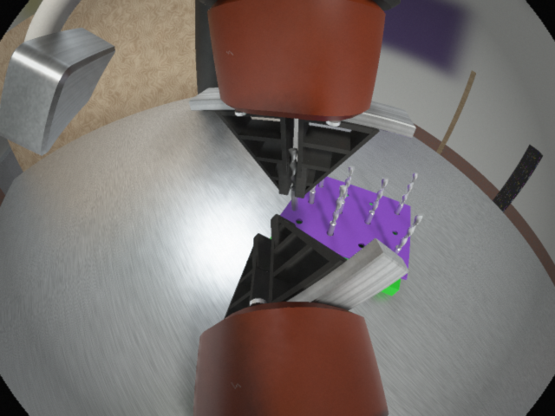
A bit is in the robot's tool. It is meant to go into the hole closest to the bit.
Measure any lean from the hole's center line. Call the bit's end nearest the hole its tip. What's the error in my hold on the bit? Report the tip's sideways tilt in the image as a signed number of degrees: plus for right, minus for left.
2.8°

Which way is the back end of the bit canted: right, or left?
It's canted left.

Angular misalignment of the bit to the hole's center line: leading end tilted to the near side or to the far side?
far side

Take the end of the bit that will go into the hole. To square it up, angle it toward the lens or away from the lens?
Toward the lens

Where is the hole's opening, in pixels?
(299, 221)

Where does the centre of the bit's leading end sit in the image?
(294, 208)

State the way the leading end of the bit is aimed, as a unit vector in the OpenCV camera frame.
[0.09, 0.50, 0.86]

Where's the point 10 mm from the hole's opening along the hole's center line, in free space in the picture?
(300, 212)

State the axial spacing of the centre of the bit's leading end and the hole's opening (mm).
12.6

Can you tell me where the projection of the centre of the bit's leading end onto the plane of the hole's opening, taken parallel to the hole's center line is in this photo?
(293, 220)
